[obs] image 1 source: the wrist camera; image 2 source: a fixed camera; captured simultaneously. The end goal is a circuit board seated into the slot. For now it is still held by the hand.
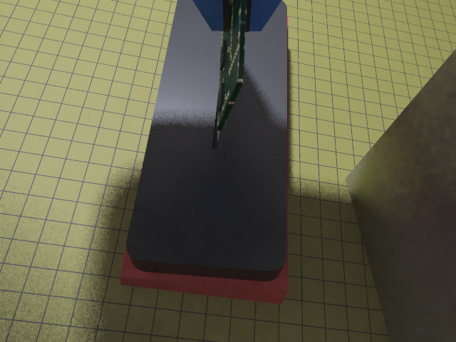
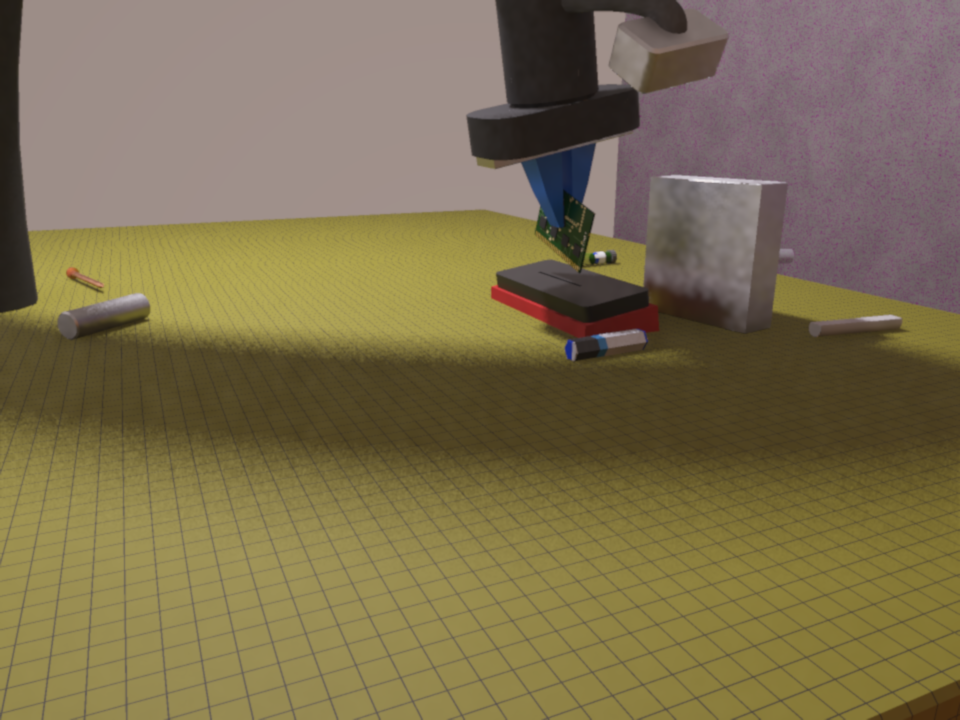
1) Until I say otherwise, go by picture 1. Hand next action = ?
Swing the circuit board's rear end 6 degrees left and 21 degrees to the far side, pivoting on its leading end. Roll it 4 degrees clockwise, as seen from its rear end. Then slide it straight in.
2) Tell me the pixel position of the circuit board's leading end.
(222, 53)
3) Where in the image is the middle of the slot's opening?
(221, 88)
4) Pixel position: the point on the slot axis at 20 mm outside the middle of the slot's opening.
(223, 48)
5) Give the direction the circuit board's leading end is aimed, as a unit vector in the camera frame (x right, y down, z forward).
[-0.15, 0.19, 0.97]
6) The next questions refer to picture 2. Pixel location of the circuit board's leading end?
(556, 253)
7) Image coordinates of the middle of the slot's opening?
(559, 278)
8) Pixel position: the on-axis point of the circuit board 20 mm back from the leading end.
(562, 227)
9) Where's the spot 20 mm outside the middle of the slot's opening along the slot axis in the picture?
(556, 250)
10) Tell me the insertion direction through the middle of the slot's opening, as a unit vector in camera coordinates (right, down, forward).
[0.13, 0.93, 0.35]
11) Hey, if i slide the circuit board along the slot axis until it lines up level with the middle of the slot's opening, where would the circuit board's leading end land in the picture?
(559, 278)
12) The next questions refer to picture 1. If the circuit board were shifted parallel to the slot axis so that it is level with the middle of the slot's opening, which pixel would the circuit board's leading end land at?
(221, 88)
